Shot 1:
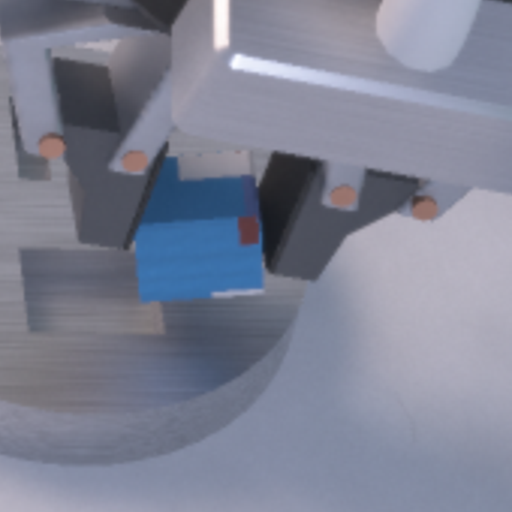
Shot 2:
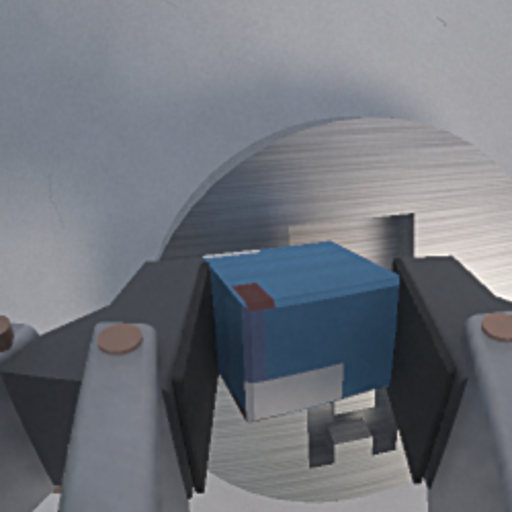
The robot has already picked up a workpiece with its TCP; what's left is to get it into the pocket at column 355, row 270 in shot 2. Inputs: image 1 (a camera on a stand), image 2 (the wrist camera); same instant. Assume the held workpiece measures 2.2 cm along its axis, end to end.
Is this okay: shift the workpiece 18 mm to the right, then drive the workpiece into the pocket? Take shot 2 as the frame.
Not yet. Tilt the workpiece's tail end 12.1° to the left, pivoting on its leading end. Turn it 3.0° anticlockwise, as seen from its tail end. Then make that move, and guide it straight in.
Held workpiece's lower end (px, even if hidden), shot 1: [198, 264]
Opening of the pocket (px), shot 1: [91, 291]
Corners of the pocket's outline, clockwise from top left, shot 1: [18, 248], [152, 251], [165, 335], [28, 332]
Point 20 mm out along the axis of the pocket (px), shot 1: [107, 221]
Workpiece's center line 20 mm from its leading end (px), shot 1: [193, 193]
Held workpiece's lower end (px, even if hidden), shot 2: [268, 296]
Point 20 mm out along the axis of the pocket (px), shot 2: [396, 310]
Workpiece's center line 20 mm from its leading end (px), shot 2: [323, 348]
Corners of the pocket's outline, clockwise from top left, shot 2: [288, 226], [414, 212], [412, 307], [294, 326]
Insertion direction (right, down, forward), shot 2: [-0.17, -0.18, 0.97]
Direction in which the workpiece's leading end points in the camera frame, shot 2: [-0.37, -0.16, 0.91]
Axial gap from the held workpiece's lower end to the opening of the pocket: 9 mm
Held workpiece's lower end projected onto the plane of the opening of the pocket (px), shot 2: [261, 277]
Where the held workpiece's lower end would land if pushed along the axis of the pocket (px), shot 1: [189, 296]
